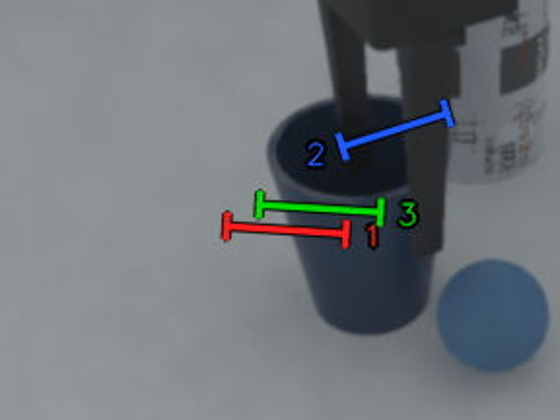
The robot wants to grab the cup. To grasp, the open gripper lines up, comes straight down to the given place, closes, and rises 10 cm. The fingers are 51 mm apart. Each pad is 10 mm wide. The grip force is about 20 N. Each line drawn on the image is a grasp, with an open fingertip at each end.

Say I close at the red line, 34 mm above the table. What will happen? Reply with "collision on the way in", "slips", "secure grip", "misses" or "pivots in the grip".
secure grip
